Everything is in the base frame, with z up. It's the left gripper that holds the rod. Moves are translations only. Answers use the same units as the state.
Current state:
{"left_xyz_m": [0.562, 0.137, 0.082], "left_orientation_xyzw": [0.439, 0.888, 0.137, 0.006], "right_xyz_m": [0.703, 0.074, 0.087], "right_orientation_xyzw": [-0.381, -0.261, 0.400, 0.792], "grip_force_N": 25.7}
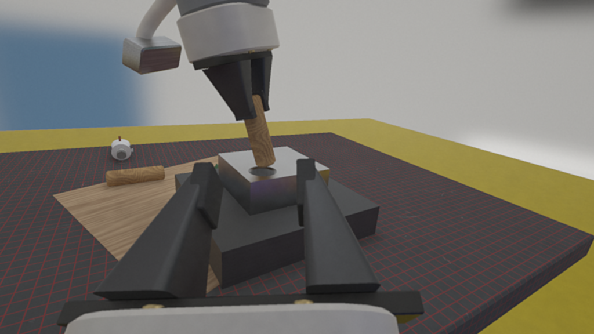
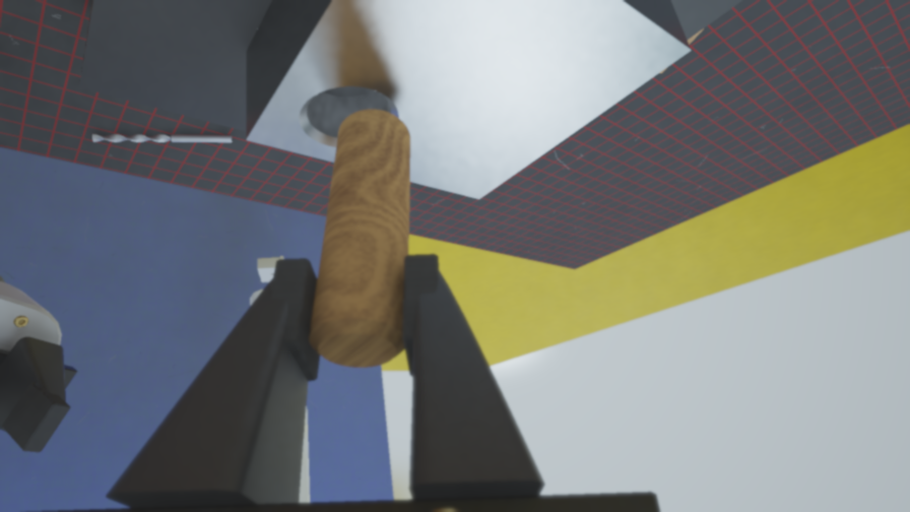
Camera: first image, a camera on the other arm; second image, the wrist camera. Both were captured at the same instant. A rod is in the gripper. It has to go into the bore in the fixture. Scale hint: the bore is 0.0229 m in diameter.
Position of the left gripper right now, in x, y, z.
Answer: [0.562, 0.137, 0.082]
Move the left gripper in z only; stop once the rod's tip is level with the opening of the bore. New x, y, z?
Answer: [0.562, 0.137, 0.077]
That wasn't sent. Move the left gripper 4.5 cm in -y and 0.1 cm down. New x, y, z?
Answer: [0.562, 0.092, 0.081]
